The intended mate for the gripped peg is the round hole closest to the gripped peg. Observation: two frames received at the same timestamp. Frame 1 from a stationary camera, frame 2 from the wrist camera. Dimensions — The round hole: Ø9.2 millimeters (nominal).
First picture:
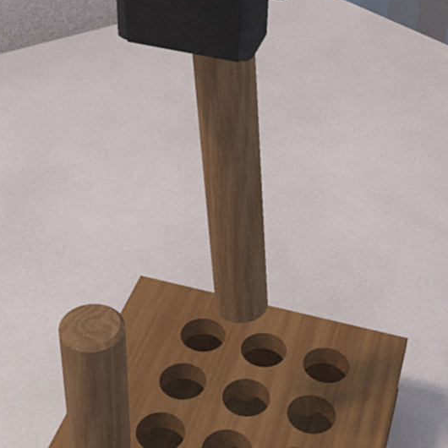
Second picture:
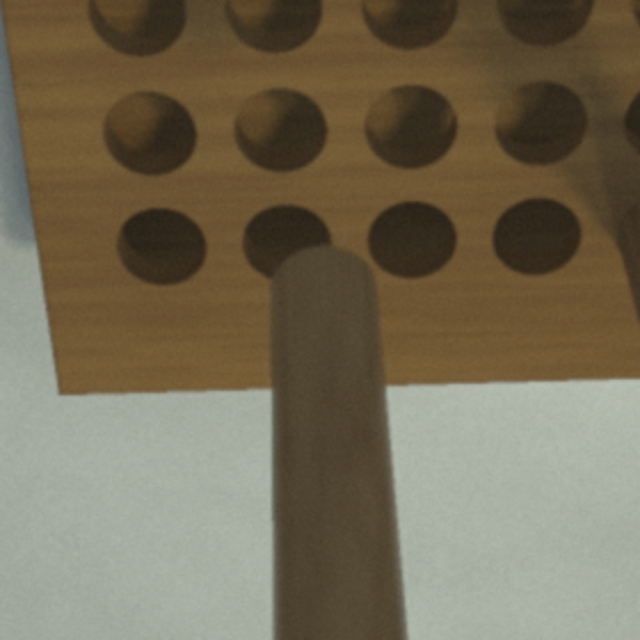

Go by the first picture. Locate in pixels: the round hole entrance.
[246, 397]
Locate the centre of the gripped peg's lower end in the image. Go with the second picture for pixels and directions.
[323, 285]
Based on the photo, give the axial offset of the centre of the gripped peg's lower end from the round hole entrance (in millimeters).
28.1 mm
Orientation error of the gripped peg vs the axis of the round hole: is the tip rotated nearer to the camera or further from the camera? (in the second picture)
Nearer
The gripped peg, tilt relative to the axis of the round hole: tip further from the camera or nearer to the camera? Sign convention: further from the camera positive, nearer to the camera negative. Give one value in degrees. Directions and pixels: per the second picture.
-4
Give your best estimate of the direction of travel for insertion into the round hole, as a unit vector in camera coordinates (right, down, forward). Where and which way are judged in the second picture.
[-0.03, -0.57, 0.82]
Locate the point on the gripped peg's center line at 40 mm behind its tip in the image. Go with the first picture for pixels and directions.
[228, 115]
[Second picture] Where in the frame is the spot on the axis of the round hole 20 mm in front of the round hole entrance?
[275, 232]
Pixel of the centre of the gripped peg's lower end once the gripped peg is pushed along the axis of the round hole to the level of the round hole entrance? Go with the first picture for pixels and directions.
[236, 413]
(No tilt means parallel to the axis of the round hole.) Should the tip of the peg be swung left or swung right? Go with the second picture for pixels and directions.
It should be swung right.
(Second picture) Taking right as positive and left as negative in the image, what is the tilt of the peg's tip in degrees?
-2°
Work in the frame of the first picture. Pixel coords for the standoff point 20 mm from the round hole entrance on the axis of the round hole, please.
[250, 323]
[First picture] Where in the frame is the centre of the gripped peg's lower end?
[241, 306]
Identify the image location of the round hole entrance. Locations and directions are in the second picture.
[280, 130]
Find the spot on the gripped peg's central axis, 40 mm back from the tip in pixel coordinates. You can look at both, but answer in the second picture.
[340, 636]
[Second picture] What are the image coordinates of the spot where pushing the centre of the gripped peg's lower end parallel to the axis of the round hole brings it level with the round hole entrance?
[324, 135]
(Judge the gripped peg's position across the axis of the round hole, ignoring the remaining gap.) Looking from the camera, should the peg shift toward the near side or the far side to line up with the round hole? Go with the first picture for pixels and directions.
Far side
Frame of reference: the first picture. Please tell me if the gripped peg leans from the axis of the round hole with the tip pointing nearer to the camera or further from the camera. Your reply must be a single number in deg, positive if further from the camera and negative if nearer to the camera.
1
